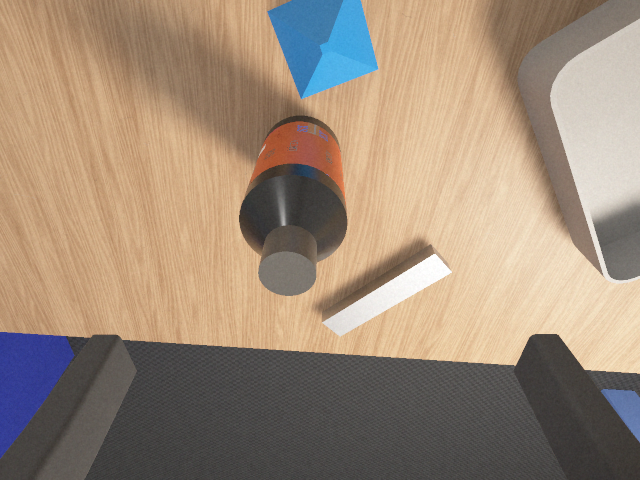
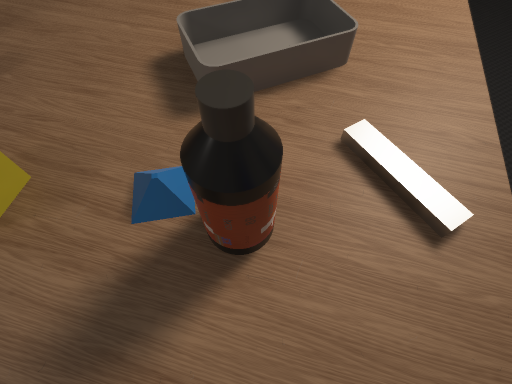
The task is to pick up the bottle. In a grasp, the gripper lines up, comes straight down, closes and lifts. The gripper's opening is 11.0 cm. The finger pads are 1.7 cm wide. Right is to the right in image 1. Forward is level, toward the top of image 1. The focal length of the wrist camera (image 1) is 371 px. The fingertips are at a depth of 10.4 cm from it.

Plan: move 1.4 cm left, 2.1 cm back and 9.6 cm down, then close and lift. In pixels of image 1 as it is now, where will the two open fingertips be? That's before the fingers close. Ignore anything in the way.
(191, 227) and (401, 227)

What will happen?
It's held firmly, and lifts cleanly.
